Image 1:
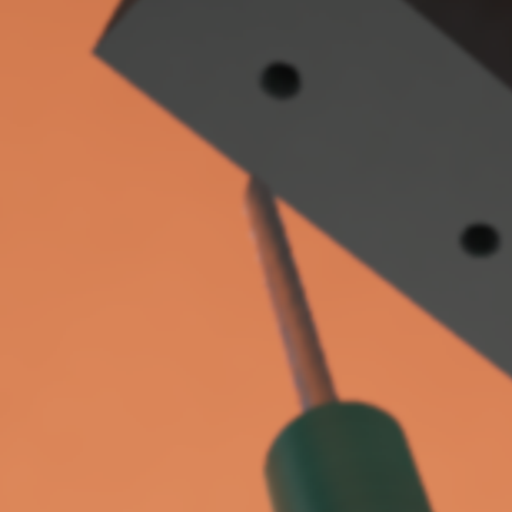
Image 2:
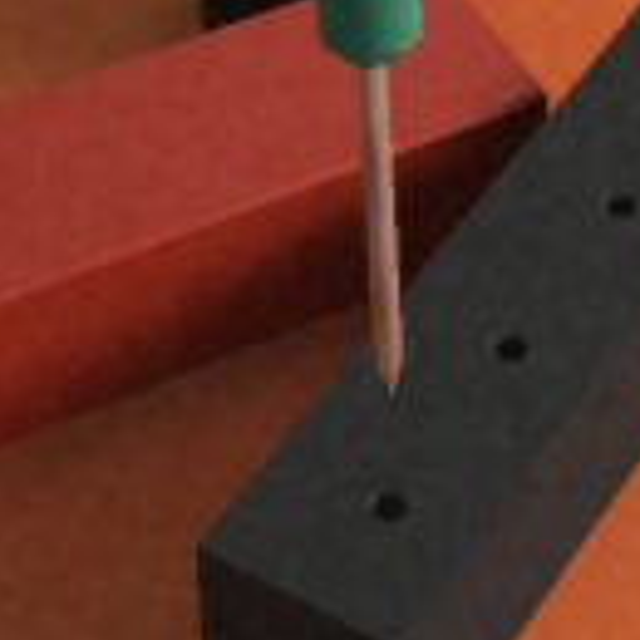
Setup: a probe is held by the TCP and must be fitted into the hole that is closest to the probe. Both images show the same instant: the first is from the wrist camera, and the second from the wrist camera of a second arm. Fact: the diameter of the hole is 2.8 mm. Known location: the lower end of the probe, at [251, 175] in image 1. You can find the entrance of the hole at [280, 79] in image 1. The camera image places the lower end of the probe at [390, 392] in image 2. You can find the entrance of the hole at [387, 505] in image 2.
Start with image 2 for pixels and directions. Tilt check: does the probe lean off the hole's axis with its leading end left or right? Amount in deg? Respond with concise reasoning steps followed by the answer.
Leading end at [390, 392]
30 mm back along its center line: [370, 60]
If it were straight, that would be at [395, 129]
The difference has a component of 26.3 px left
At about 13.49 px/mm, that's 26.3 / 13.49 = 1.9 mm
Its back end leans asin(1.9 / 30) = 4° that way, so its leading end points right
Answer: Right, 4 deg
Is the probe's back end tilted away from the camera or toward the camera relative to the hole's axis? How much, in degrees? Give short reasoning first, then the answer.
Leading end at [390, 392]
30 mm back along its center line: [370, 60]
If it were straight, that would be at [395, 129]
The difference has a component of 80.9 px away from the camera
At about 9.51 px/mm, that's 80.9 / 9.51 = 8.5 mm
Its back end leans asin(8.5 / 30) = 16° that way, so its leading end points toward the camera
Answer: Away, 16 deg
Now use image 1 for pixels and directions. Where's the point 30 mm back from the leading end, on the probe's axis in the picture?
[329, 436]
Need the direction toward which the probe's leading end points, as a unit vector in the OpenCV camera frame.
[-0.28, -0.40, 0.87]
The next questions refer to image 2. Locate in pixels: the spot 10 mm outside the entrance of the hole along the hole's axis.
[389, 429]
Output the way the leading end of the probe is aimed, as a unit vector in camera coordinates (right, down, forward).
[0.03, 0.89, 0.46]
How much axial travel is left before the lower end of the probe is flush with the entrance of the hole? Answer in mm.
14.6 mm
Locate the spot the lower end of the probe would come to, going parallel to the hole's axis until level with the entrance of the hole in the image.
[388, 504]
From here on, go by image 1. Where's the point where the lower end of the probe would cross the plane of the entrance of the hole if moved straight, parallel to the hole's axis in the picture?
[282, 80]
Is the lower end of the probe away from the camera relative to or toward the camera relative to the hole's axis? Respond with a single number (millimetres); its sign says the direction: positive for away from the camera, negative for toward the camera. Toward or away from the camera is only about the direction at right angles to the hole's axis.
0.0
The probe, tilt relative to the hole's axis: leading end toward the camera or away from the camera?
Away
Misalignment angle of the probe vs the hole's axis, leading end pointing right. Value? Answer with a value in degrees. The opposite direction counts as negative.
-16
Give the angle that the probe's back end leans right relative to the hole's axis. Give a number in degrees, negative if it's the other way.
16
